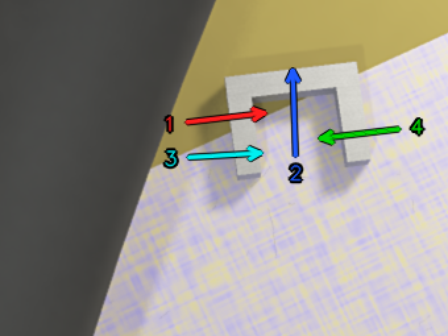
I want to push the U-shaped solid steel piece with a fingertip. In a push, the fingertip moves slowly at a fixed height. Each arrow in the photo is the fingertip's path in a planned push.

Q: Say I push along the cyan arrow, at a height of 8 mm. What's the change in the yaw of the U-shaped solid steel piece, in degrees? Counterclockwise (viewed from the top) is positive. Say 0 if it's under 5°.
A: 15
